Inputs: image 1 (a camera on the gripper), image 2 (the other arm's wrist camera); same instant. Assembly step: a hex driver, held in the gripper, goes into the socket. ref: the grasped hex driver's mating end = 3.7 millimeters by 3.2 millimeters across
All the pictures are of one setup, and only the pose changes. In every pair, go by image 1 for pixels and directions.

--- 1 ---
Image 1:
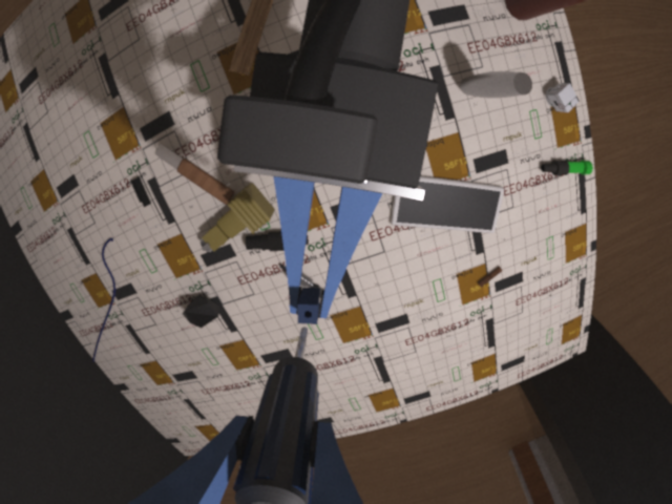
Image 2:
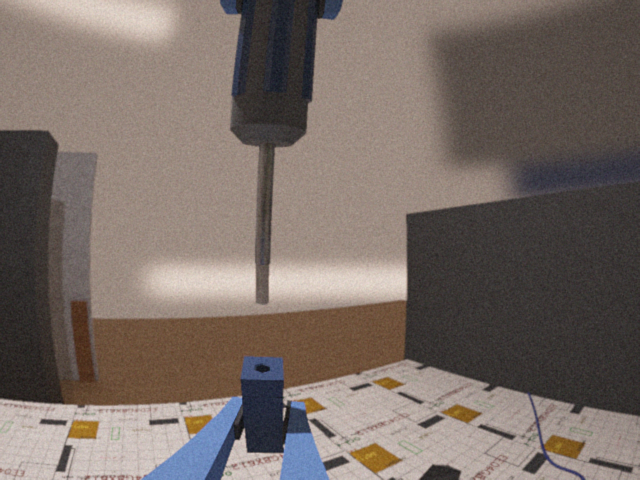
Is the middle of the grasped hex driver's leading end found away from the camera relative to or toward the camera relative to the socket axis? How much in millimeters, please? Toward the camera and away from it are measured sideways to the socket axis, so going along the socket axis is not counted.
0.0 mm
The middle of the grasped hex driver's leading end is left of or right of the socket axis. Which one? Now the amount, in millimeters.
0.0 mm

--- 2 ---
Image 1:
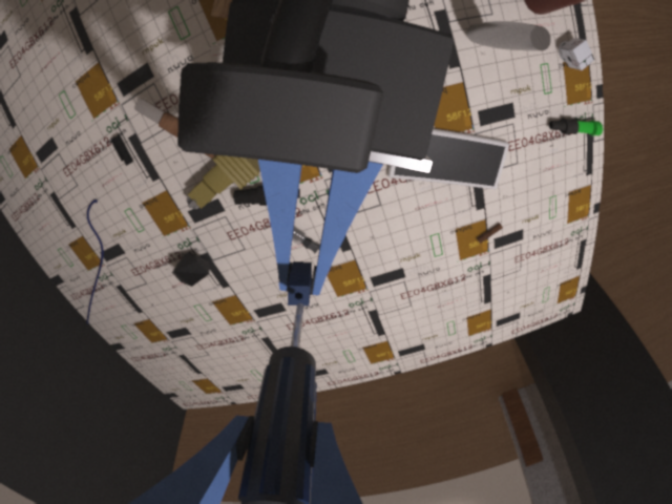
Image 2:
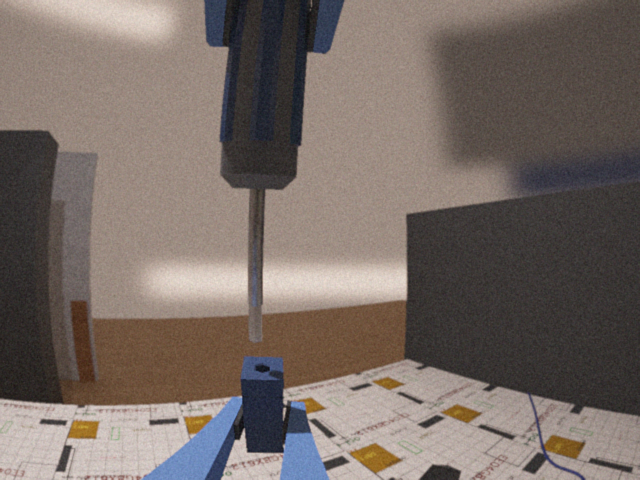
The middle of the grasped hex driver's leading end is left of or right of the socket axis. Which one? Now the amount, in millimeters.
Right, 1.7 mm
